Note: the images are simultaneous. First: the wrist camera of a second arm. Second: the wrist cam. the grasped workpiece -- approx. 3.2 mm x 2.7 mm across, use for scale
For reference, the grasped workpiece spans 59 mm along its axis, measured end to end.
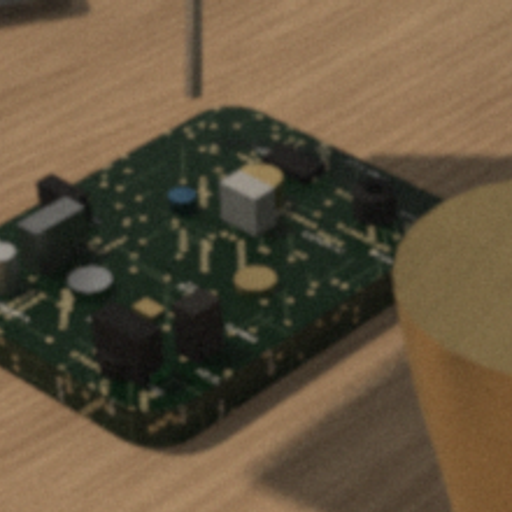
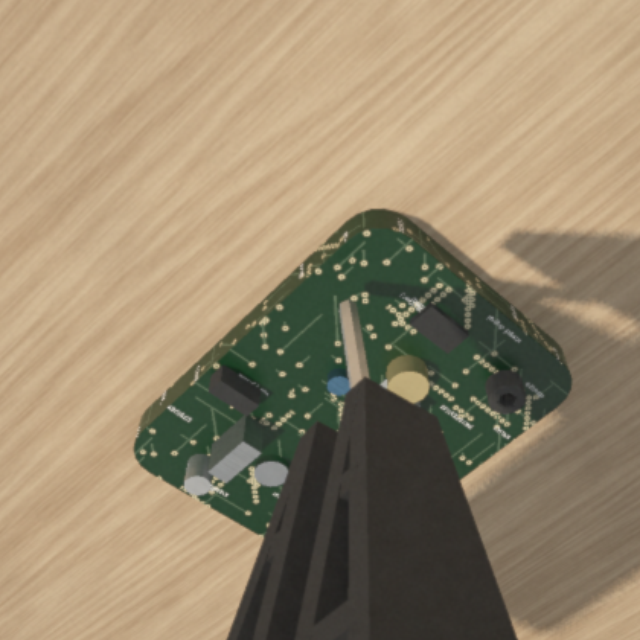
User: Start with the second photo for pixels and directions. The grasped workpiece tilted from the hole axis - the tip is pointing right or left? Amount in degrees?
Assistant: left, 5°
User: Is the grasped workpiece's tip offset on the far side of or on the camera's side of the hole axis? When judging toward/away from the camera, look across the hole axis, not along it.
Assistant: camera's side
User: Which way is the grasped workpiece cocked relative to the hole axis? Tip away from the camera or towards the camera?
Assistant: away
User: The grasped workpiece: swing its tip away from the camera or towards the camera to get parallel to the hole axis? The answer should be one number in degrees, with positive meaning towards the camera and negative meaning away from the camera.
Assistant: 4
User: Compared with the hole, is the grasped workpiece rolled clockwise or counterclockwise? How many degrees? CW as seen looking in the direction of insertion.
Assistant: Unclear from this view: probably between 3° counterclockwise and 31° counterclockwise. A closer look or another angle would help.
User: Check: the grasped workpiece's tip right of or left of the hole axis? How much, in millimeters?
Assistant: left, 25.8 mm
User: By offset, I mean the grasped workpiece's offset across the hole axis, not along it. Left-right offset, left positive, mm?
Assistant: 25.8 mm
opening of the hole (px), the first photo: (374, 187)
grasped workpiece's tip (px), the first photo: (193, 95)
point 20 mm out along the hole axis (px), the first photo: (375, 71)
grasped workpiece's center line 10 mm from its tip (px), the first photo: (193, 36)
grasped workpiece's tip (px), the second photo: (347, 307)
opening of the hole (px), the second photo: (507, 401)
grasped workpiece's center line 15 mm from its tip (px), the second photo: (355, 356)
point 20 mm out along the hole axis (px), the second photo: (525, 478)
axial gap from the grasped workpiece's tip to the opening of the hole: 3.1 mm
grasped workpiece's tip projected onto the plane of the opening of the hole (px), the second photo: (347, 296)
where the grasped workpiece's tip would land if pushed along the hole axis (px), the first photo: (194, 112)
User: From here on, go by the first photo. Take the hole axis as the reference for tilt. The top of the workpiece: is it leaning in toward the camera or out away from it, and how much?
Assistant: Out away from the camera, 4 degrees
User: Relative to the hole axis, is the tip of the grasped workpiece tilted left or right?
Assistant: left
